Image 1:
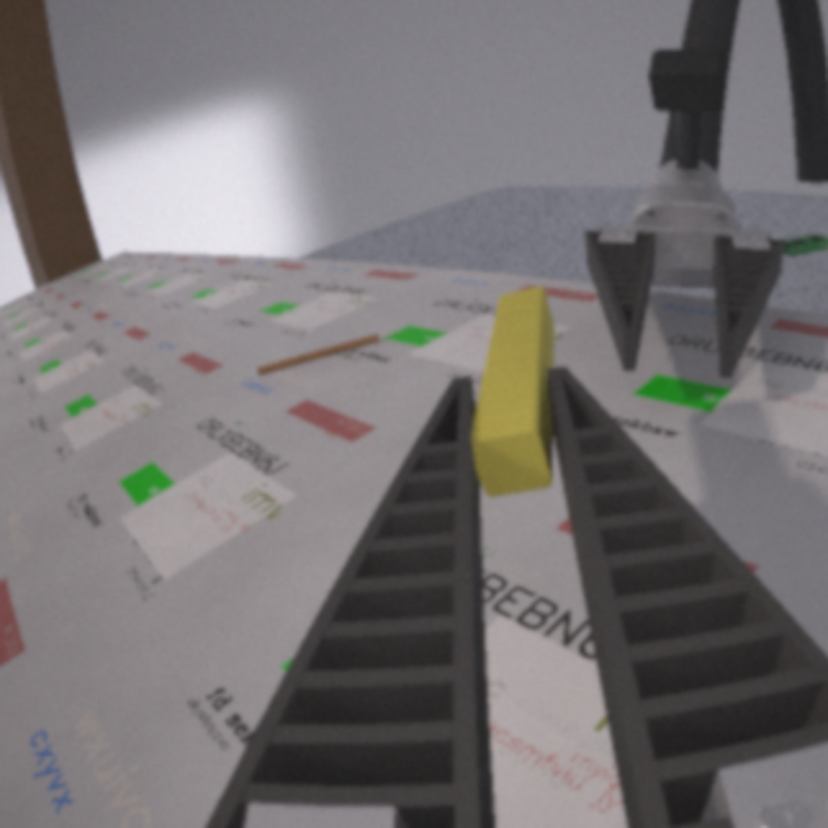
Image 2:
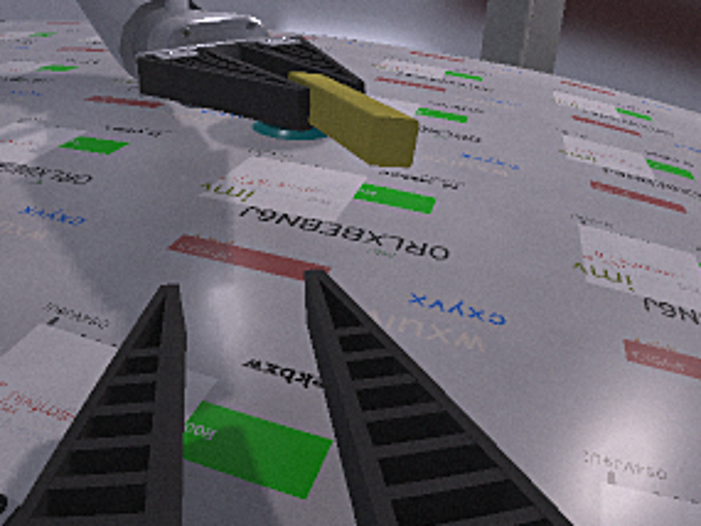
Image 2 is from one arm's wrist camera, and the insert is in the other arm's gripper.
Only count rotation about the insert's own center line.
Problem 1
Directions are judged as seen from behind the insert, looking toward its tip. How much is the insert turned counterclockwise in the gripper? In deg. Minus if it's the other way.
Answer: 10
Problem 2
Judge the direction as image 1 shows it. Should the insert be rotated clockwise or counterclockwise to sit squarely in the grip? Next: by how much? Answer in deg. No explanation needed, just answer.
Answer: 10 deg clockwise
